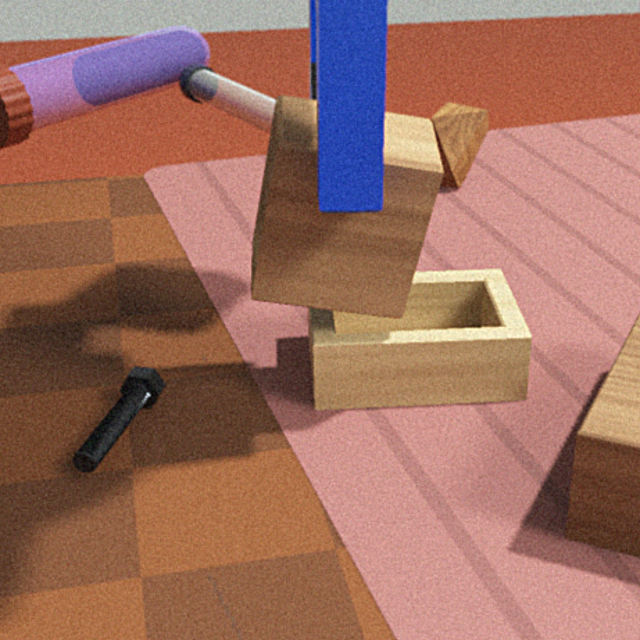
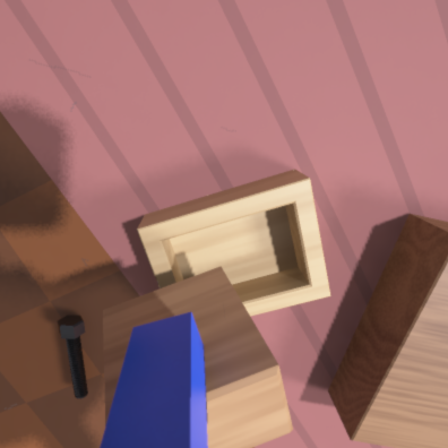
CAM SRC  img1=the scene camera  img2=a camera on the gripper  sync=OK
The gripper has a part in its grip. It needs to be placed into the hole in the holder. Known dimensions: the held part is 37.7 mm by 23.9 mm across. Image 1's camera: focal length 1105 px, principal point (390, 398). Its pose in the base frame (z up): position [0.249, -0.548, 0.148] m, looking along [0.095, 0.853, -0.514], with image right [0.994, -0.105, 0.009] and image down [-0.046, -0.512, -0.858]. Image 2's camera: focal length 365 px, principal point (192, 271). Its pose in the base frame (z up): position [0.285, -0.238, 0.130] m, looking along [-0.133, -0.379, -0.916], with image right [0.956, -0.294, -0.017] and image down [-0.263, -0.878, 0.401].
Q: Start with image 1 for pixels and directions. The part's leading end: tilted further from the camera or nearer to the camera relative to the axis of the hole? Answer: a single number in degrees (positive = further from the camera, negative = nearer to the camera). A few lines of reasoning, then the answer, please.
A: If it were straight, the part would be seen about 65° from end-on
It's seen about 55° from end-on
Its back end leans 65 - 55 = 10° nearer to the camera, so its leading end points further from the camera
Answer: +10
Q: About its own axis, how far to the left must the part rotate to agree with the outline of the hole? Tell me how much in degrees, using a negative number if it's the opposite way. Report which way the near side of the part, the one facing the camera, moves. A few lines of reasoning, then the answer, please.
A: Across its leading end, its midline runs from (255, 275) to (392, 293)
Matched to the hole, that would run from (255, 275) to (392, 293)
So it's rolled about 0°
Answer: 0
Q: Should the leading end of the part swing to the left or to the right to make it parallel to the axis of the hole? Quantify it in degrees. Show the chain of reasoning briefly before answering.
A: Leading end at (324, 284)
20 mm back along its center line: (339, 217)
If it were straight, that would be at (323, 209)
The difference has a component of 16.9 px to the right
At about 4.11 px/mm, that's 16.9 / 4.11 = 4.1 mm
Its back end leans asin(4.1 / 20) = 12° that way, so its leading end points to the left
Answer: Right, 12°
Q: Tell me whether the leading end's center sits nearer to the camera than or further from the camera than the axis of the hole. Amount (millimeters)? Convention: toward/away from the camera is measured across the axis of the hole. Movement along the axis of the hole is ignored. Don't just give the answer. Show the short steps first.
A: Image 1: leading end at (324, 284), hole at (413, 304)
Image 2: leading end at (173, 314), hole at (237, 264)
Let g be the gap along the axis, d the offset away from image 1's camera, and s the offset to the right in image 1
s ≈ -23.0 mm
In image 1 it looks 4.6 mm out along the axis: 0.9 g + 0.44 d + 0.02 s = 4.6
In image 2 it looks 10.7 mm out along the axis: 0.39 g - 0.92 d + 0.06 s = 10.7
Solving: g = 10.0 mm, d = -8.9 mm
Answer: Nearer, 8.9 mm
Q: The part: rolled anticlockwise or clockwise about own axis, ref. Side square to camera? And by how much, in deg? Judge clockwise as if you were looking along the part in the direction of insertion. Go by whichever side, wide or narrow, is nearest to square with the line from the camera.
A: Anticlockwise, 10°
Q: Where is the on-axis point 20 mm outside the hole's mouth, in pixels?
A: (415, 233)
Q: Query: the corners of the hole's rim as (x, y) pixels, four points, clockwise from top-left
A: (329, 283), (483, 278), (503, 325), (336, 332)
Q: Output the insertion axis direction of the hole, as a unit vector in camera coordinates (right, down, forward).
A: [-0.01, 0.86, 0.51]
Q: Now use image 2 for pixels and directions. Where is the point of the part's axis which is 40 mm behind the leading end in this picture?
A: (204, 419)
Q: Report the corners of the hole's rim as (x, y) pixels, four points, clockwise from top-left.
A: (161, 241), (293, 203), (310, 285), (188, 317)
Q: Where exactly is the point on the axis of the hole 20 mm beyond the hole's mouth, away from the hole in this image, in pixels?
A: (244, 291)
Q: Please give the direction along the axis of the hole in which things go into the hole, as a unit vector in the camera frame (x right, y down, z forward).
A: [0.02, -0.40, 0.92]
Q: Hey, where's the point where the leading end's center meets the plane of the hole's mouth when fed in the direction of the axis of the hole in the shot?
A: (175, 299)
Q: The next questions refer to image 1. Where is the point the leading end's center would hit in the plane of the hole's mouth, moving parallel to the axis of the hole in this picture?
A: (325, 319)
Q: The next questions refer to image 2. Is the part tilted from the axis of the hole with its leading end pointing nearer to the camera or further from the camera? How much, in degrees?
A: Nearer, 8°
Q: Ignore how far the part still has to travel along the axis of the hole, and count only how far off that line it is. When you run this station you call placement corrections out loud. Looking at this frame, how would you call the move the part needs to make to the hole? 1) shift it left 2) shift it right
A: 2
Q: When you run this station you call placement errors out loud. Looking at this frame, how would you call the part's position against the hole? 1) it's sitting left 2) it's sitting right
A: 1
